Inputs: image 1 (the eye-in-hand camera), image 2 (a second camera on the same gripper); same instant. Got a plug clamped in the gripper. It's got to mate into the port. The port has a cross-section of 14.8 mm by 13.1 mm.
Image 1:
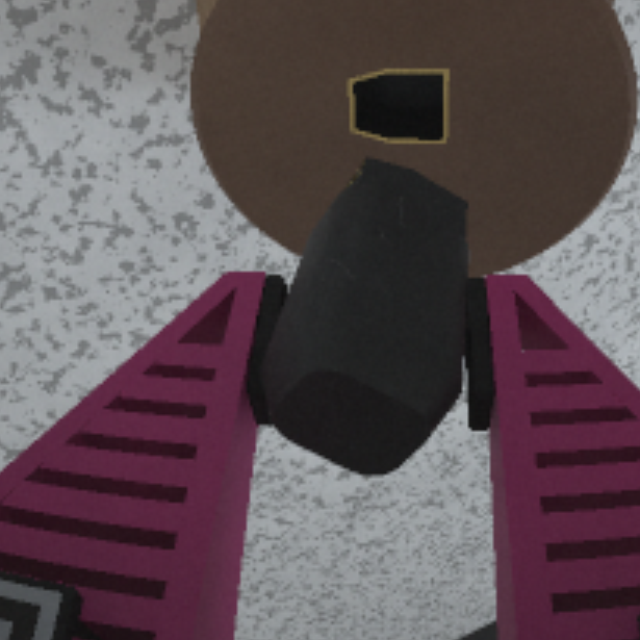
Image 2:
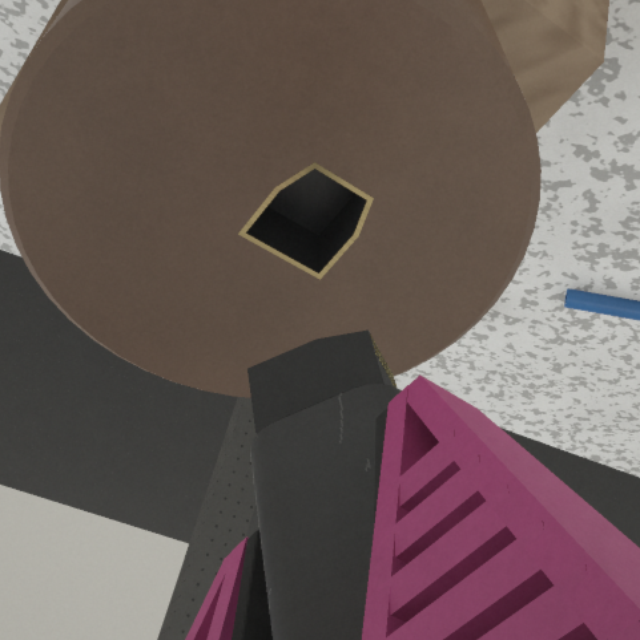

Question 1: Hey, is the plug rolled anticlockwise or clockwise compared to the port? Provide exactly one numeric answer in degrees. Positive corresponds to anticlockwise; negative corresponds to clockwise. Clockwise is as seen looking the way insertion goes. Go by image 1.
-32

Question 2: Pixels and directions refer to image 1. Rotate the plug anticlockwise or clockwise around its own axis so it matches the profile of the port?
Anticlockwise

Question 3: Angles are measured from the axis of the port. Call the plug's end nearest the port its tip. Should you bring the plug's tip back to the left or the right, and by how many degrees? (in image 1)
The left, 4°

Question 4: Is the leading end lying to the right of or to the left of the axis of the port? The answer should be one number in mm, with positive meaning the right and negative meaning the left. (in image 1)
0.8

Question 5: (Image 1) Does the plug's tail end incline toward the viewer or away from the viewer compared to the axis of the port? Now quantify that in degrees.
9 degrees toward
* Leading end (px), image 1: (396, 207)
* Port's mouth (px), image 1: (398, 106)
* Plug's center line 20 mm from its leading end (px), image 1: (377, 298)
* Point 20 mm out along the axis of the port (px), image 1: (392, 180)
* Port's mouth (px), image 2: (311, 219)
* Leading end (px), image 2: (325, 375)
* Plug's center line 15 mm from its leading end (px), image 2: (348, 477)
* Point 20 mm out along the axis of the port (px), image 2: (310, 307)
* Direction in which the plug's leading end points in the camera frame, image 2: [-0.21, -0.58, 0.79]
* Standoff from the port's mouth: 29.7 mm
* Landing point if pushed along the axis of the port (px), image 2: (324, 234)
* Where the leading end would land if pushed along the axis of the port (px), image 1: (404, 91)

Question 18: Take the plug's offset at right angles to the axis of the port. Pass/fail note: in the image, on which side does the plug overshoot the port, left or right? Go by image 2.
Right

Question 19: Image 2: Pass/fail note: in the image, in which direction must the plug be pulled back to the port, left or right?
Left
